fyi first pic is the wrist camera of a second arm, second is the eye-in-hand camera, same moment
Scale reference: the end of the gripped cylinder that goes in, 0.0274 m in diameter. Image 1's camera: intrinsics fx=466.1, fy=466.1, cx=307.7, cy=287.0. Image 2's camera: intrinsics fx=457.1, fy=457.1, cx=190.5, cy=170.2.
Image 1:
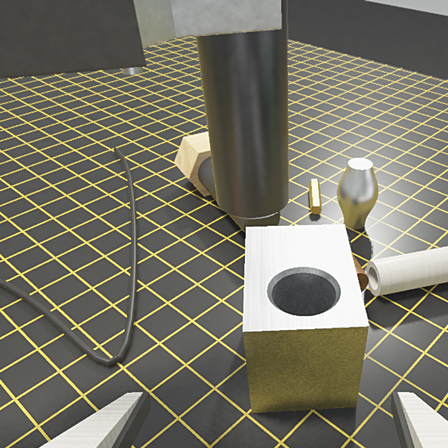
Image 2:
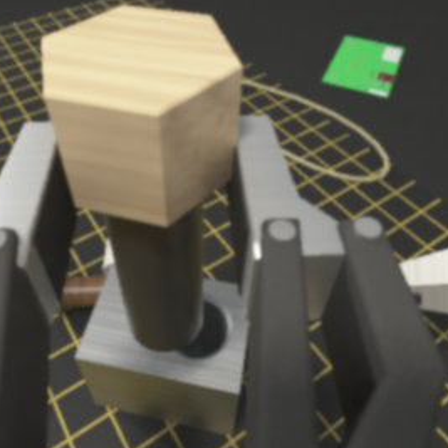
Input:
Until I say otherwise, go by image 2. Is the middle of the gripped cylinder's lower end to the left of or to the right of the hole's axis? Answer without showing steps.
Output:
Left
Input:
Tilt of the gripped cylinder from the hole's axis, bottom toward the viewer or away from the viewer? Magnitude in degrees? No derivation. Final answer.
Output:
0.0°
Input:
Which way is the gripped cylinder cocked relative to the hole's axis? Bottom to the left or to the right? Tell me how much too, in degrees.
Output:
0.0°
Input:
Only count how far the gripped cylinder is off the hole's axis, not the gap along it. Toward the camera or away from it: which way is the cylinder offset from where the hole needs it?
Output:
Toward
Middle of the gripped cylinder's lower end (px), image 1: (253, 201)
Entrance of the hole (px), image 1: (304, 290)
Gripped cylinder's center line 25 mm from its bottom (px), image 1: (249, 138)
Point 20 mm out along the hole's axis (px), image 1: (304, 253)
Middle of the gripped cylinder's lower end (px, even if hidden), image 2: (165, 317)
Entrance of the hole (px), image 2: (197, 324)
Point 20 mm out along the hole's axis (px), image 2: (197, 302)
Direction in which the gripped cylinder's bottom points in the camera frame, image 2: [0.01, 0.71, 0.70]
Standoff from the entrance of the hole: 40.0 mm
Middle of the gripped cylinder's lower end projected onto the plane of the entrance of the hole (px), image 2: (170, 363)
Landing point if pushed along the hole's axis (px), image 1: (258, 280)
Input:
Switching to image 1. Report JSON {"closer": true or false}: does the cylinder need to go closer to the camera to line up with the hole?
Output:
{"closer": true}
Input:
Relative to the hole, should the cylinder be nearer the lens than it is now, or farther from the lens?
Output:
Nearer
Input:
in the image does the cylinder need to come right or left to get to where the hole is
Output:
right
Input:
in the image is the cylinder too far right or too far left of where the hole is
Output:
too far left
